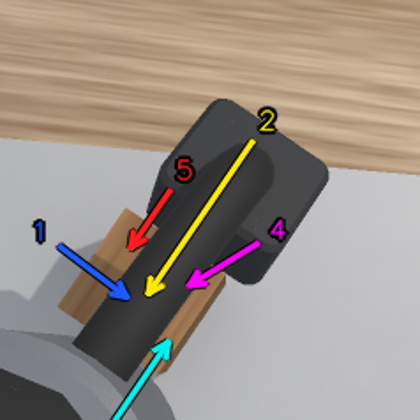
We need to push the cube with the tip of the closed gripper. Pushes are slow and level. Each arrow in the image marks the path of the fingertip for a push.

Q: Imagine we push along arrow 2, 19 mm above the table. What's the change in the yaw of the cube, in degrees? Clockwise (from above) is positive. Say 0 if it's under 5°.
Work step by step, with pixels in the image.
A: The push goes from (252, 141) to (148, 293).
In the image, it goes mostly down.
The center of mass is at (147, 294).
The push's line passes through the center of mass.
Pushing down, through the center of mass, slides it with almost no turn.
Answer: 0
